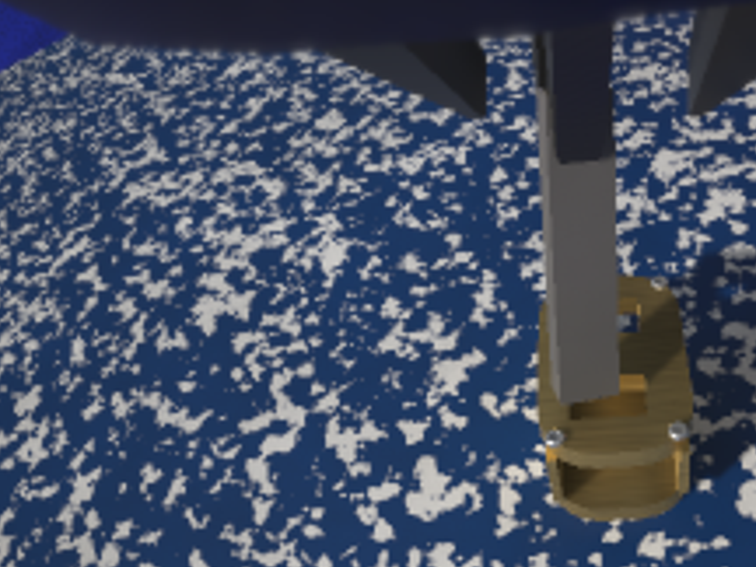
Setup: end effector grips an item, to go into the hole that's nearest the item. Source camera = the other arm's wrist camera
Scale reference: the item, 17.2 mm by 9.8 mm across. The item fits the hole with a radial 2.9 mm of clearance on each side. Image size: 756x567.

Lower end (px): x=585, y=392
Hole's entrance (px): x=607, y=396
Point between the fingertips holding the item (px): x=572, y=155
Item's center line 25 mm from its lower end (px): x=582, y=315
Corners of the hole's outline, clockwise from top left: x=567, y=378, x=644, y=373, x=648, y=414, x=568, y=419
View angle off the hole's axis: 39 degrees
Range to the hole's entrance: 23.4 cm
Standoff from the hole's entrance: 4.1 mm
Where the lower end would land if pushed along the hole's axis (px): x=586, y=401
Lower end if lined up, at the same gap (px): x=606, y=387

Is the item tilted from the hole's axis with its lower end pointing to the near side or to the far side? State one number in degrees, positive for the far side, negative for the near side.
-18

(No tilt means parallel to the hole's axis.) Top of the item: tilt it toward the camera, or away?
Toward

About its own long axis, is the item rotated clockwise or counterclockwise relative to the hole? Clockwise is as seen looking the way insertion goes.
Counterclockwise

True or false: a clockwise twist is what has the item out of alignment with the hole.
False

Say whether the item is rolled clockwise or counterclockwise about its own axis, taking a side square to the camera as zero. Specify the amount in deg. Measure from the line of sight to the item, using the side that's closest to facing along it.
15 degrees counterclockwise

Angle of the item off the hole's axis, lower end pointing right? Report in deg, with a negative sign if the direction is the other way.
-3

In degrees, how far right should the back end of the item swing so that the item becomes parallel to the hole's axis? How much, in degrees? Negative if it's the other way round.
-3
